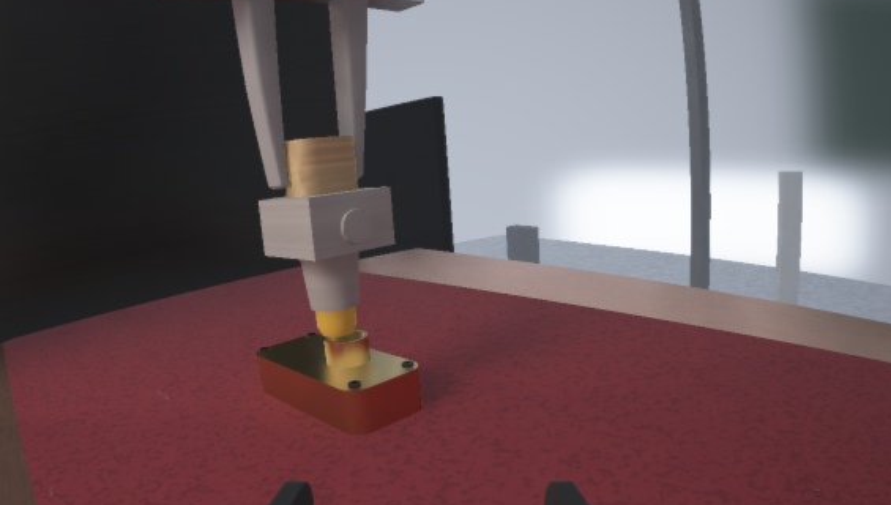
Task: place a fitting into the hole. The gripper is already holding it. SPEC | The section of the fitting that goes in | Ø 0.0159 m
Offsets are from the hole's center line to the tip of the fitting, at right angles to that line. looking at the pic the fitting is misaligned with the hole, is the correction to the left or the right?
to the right

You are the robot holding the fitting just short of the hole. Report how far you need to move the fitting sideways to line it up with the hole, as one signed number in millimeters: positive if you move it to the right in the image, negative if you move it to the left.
+2.9 mm

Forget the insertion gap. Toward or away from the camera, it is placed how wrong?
Too much toward the camera
